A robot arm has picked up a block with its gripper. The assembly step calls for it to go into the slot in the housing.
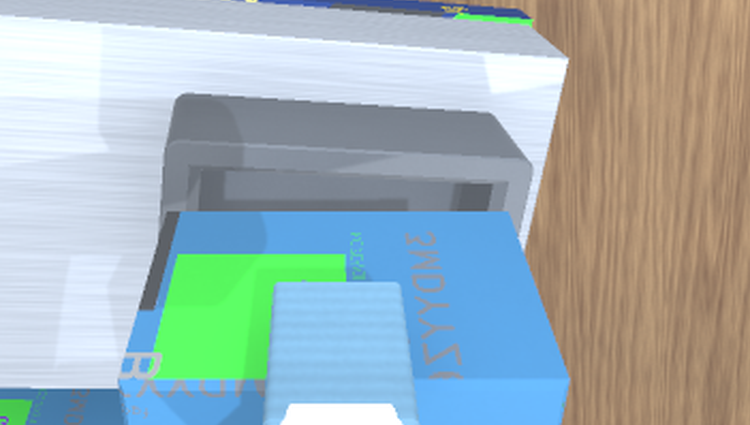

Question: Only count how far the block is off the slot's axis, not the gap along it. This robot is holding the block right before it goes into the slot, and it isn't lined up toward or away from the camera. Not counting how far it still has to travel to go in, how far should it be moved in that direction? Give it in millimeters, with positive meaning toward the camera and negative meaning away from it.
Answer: -6.3 mm

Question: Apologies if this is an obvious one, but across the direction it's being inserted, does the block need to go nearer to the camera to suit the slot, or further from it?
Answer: further

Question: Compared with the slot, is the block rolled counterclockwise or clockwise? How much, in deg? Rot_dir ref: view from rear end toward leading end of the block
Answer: Counterclockwise, 7°

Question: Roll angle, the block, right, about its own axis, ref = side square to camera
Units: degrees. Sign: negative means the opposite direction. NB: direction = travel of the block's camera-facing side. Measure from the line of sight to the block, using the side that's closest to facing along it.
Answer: 2

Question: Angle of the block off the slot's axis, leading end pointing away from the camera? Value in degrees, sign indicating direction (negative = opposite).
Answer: -5

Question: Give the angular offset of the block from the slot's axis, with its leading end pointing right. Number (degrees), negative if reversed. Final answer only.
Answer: 7

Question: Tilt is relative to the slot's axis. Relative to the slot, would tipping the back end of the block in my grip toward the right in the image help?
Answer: Yes

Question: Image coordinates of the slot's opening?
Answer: x=344, y=242

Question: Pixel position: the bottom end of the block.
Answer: x=336, y=265

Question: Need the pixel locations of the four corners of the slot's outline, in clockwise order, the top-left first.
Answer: x=200, y=175, x=497, y=190, x=473, y=302, x=190, y=295

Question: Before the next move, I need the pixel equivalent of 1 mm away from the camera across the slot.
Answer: 4.6

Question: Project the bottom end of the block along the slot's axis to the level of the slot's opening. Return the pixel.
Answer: x=327, y=216
